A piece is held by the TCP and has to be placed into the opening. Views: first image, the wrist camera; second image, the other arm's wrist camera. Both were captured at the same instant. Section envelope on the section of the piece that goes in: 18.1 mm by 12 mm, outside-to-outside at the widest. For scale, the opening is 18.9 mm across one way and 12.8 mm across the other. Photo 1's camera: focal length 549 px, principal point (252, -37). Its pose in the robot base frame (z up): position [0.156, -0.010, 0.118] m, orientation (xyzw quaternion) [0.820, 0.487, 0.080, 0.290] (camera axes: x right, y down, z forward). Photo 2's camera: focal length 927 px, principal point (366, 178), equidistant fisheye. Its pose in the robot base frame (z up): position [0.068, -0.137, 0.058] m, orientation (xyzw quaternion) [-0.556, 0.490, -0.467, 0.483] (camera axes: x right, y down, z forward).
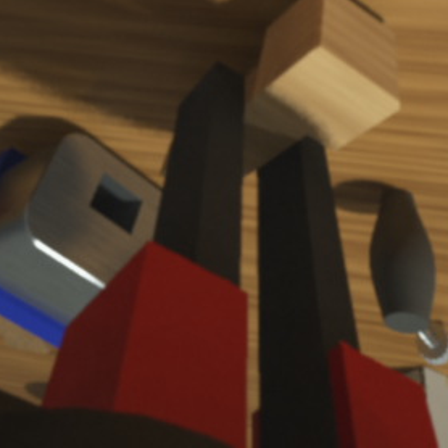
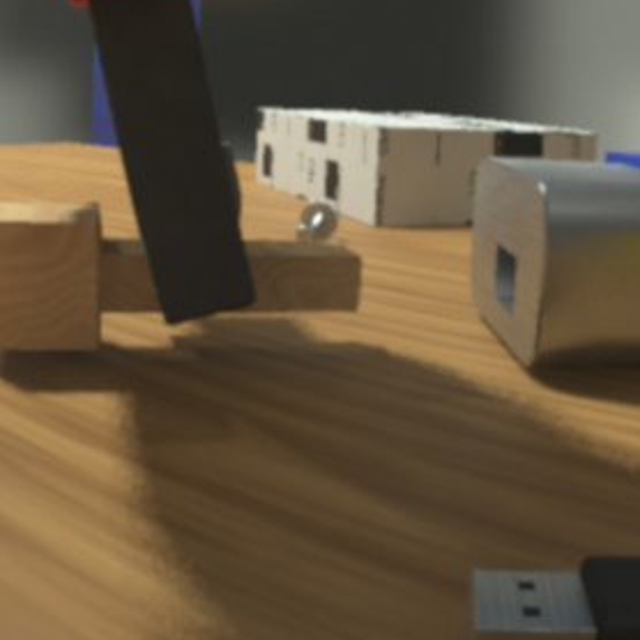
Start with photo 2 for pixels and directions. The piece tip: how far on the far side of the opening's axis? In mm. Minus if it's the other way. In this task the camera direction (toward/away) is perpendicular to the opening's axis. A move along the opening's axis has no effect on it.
+0.2
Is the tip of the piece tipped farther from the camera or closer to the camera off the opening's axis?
Farther
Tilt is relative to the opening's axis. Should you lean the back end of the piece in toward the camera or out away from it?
away
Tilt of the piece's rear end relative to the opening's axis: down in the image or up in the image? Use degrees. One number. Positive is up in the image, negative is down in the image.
-2
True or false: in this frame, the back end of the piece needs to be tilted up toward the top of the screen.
True
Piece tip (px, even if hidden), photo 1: (187, 172)
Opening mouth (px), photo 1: (117, 203)
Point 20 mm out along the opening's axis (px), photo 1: (155, 186)
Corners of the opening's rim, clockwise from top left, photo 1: (103, 171), (142, 201), (131, 235), (88, 206)
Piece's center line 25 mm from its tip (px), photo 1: (232, 137)
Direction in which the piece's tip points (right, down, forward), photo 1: [-0.59, 0.61, 0.53]
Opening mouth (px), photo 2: (504, 278)
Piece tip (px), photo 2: (350, 274)
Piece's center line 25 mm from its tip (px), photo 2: (237, 274)
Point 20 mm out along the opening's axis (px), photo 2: (416, 276)
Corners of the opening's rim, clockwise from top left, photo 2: (497, 242), (517, 257), (512, 316), (493, 296)
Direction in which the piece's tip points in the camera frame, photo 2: [0.95, 0.02, 0.30]
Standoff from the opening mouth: 34.6 mm
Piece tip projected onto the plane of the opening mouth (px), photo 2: (504, 278)
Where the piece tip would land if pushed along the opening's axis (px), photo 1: (117, 203)
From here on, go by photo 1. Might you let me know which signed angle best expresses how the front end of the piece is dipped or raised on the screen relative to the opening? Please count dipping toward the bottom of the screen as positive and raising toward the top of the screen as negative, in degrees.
+9°
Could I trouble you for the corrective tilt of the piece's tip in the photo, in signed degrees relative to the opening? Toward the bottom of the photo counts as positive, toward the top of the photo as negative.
-9°
